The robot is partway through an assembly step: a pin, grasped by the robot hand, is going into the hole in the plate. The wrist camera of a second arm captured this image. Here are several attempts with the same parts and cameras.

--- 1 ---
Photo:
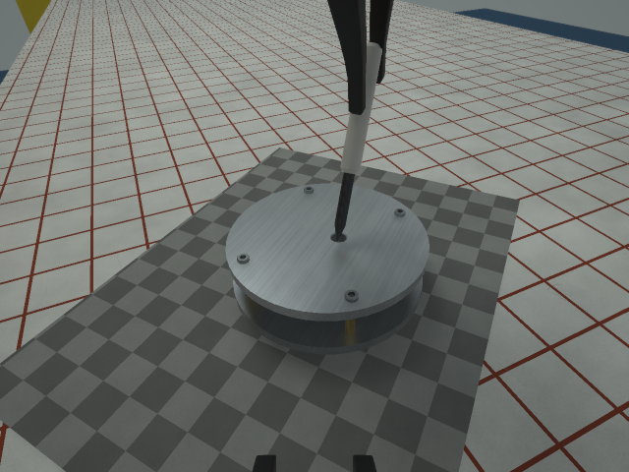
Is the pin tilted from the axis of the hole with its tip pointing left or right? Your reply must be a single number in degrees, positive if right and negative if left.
-9.6
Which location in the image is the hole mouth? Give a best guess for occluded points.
[338, 236]
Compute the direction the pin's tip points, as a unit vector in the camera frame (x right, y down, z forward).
[-0.16, 0.96, 0.21]

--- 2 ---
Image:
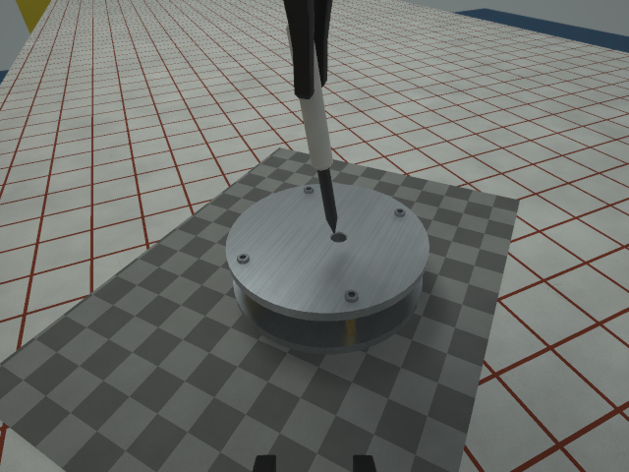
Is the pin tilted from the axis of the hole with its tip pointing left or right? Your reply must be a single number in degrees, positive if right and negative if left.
8.5
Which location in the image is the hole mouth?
[338, 236]
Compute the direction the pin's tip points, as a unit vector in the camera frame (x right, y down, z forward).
[0.17, 0.84, 0.51]

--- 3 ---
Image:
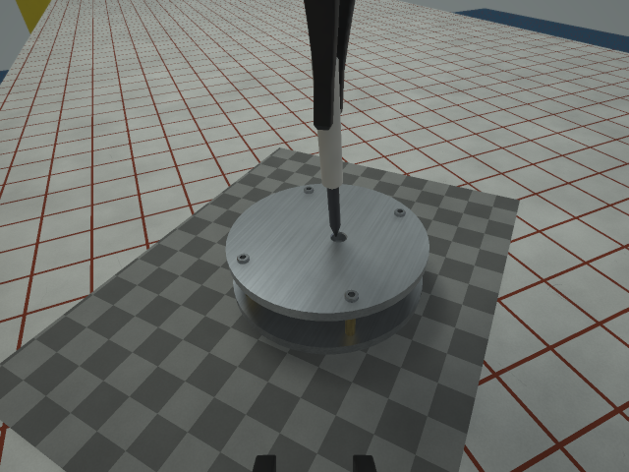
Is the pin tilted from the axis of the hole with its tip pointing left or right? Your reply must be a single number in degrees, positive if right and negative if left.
2.7
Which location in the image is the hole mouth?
[338, 236]
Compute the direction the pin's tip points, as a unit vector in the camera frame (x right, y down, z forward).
[0.08, 0.69, 0.72]

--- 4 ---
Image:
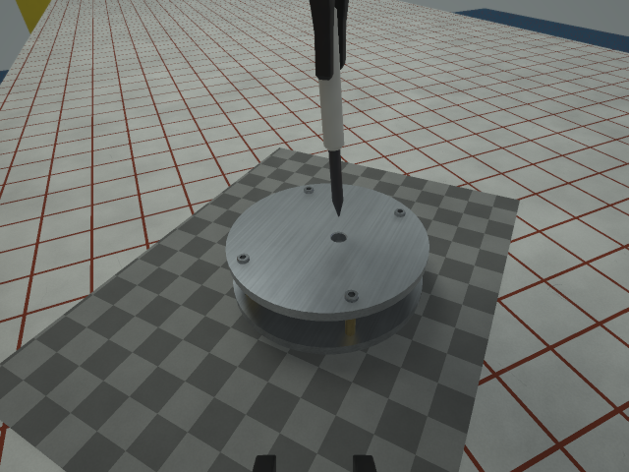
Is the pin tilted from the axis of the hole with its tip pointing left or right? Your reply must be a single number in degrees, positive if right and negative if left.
4.1
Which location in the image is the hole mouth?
[338, 236]
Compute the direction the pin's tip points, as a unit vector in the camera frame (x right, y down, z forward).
[0.09, 0.89, 0.44]

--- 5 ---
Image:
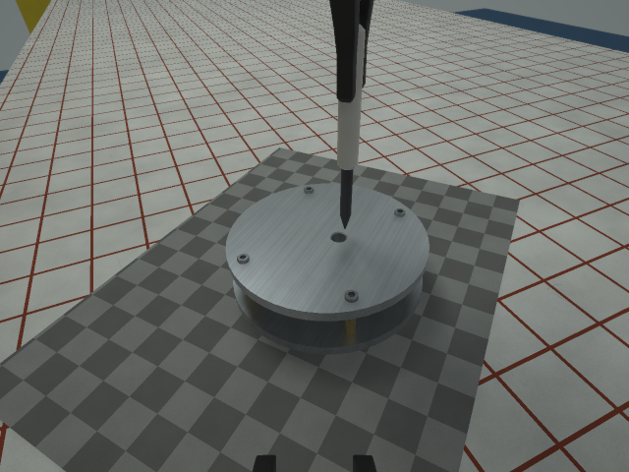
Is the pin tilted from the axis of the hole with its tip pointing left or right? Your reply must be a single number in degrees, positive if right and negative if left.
-0.8
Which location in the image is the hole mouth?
[338, 236]
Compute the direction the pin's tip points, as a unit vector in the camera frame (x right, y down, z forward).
[0.01, 0.81, 0.59]

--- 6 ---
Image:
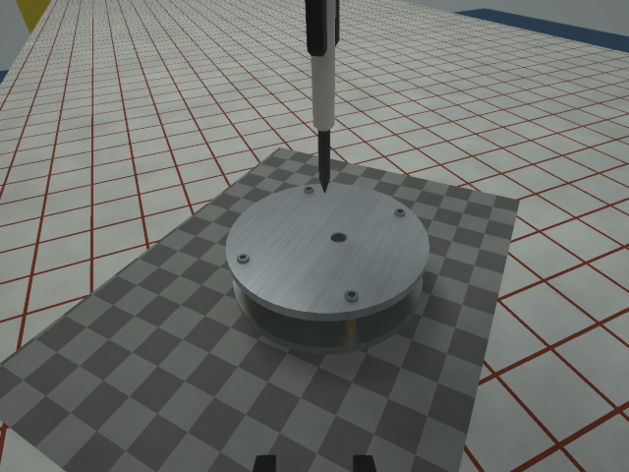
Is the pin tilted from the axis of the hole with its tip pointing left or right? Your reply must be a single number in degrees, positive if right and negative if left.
-0.2
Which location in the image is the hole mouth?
[338, 236]
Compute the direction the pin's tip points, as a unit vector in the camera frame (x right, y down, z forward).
[0.03, 0.77, 0.64]

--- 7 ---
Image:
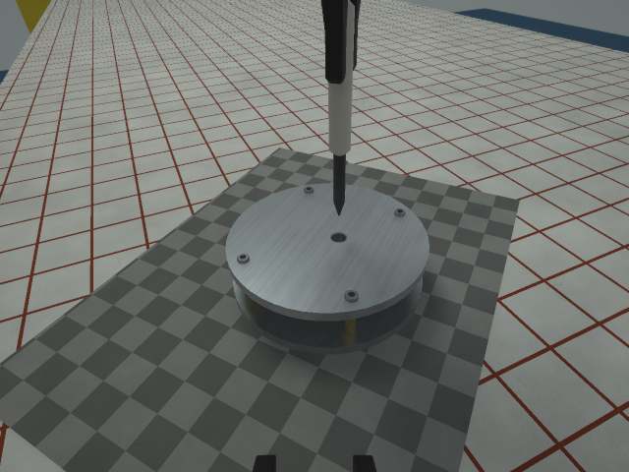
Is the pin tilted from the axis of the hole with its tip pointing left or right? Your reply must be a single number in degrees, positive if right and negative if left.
0.0
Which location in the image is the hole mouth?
[338, 236]
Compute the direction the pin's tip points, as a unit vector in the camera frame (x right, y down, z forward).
[0.03, 0.78, 0.62]
